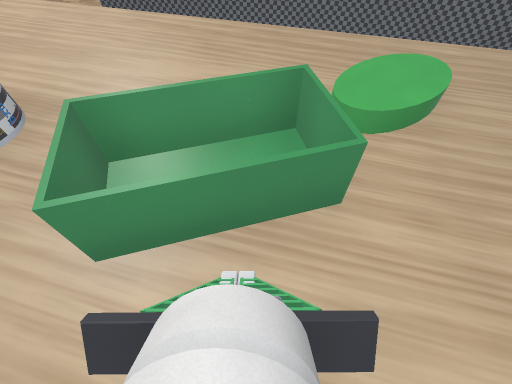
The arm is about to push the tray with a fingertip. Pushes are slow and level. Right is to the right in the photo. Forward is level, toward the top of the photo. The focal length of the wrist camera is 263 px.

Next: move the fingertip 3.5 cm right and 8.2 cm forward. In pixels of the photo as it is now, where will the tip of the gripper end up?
(289, 170)

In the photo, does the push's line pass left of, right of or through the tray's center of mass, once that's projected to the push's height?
Right of it

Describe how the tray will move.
It slides, and turns counterclockwise by about 15° (seen from above).

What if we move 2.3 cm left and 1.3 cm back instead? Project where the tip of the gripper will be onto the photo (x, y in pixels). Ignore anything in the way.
(195, 302)

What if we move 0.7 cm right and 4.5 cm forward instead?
(252, 211)

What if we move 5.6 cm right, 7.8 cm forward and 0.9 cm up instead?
(320, 165)

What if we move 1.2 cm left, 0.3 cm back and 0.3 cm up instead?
(216, 281)

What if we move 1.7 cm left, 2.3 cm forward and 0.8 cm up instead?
(210, 234)
